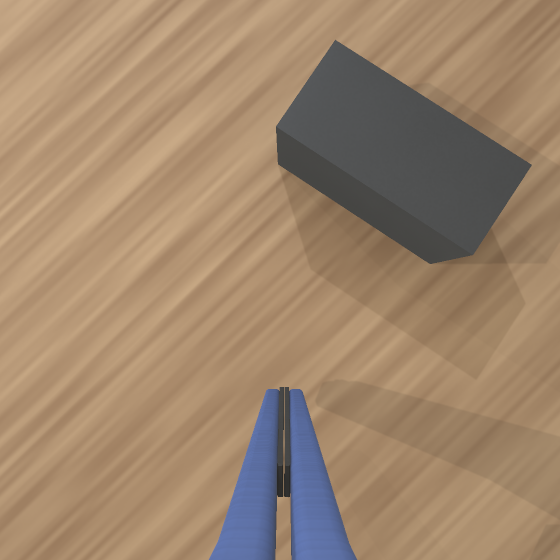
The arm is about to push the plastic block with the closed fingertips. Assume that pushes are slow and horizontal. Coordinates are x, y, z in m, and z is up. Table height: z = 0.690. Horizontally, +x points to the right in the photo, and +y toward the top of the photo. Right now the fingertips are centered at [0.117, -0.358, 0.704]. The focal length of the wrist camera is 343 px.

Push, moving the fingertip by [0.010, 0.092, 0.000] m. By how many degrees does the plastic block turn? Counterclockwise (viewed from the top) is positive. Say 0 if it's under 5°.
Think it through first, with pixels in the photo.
The push goes from [284, 399] to [315, 114].
In the photo, it goes mostly up.
The center of mass is at [387, 164].
The push's line passes left of the center of mass.
Pushing up, left of the center of mass, turns it clockwise.
Answer: -30

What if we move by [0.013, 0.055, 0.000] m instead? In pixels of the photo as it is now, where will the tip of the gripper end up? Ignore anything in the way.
[323, 228]

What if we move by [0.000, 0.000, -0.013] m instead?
[284, 388]
